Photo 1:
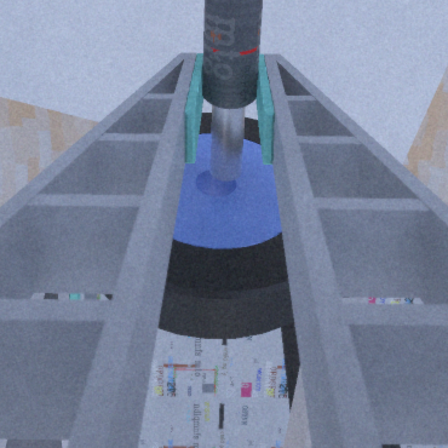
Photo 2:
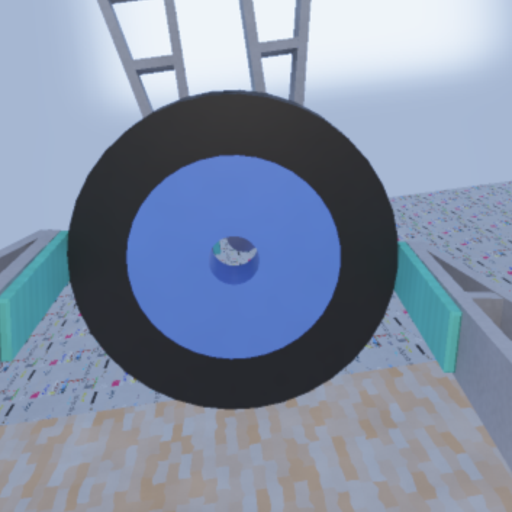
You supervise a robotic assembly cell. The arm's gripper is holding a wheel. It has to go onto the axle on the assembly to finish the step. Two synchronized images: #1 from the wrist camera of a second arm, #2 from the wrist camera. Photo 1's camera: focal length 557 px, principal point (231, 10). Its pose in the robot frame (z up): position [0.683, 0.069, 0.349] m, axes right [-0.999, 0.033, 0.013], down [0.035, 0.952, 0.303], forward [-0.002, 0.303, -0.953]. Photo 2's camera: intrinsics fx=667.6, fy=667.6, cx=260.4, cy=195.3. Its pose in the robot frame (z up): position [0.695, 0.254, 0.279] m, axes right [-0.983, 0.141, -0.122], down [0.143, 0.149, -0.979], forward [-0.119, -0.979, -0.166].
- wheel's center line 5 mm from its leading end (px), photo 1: (214, 202)
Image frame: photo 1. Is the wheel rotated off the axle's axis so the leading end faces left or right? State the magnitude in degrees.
2.8 deg right
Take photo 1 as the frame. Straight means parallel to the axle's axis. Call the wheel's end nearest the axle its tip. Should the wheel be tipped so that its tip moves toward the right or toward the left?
Its tip should move toward the left.
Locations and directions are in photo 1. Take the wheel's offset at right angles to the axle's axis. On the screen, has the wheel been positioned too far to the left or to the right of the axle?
It has been positioned too far to the left.
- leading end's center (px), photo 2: (234, 243)
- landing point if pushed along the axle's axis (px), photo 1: (216, 169)
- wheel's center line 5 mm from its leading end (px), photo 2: (234, 251)
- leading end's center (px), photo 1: (216, 182)
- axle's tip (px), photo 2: (243, 235)
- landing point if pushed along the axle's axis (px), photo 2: (234, 238)
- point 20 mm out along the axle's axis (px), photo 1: (222, 247)
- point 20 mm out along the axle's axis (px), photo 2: (250, 272)
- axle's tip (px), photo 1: (225, 170)
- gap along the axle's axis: 3.2 mm
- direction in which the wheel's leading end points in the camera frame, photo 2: [-0.03, -0.23, 0.97]
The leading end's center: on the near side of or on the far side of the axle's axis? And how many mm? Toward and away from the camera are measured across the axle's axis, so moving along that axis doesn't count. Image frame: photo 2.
0.2 mm to the far side
